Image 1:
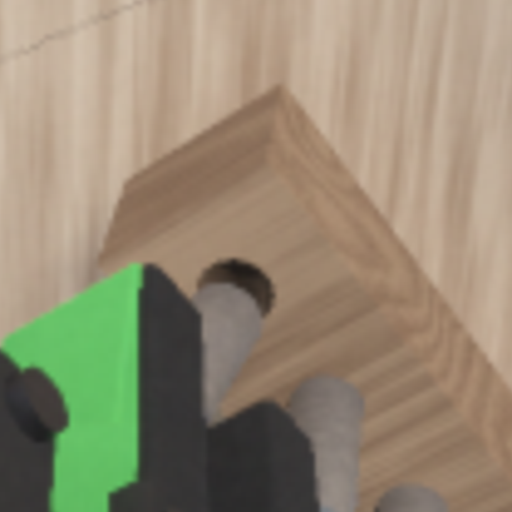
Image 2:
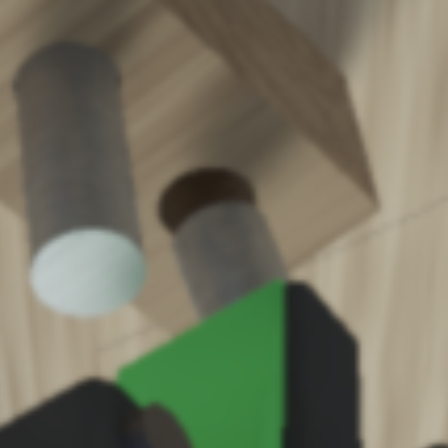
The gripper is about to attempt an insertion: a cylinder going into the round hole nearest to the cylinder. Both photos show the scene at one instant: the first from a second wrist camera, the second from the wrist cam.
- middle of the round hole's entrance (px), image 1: (235,294)
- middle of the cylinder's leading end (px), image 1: (224,319)
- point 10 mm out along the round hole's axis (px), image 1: (223,350)
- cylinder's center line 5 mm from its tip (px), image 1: (210,342)
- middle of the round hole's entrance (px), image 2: (207,206)
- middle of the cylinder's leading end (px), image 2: (220,237)
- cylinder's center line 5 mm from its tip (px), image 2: (239,285)
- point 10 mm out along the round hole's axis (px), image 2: (222,293)
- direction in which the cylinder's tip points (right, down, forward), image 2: [-0.31, -0.77, 0.56]
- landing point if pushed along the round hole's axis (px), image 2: (213,202)
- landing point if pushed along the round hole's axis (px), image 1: (229,296)
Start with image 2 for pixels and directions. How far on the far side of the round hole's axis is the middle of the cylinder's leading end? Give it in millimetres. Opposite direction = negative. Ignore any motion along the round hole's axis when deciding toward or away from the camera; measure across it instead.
0
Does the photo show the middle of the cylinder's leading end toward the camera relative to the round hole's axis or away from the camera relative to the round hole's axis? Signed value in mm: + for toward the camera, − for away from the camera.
0
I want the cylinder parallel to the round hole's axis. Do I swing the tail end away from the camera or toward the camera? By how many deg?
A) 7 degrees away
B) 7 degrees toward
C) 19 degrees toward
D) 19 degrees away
B
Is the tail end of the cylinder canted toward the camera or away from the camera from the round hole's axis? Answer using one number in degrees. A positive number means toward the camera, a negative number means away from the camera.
-7
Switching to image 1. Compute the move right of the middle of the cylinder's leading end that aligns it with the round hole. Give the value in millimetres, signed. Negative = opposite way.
0
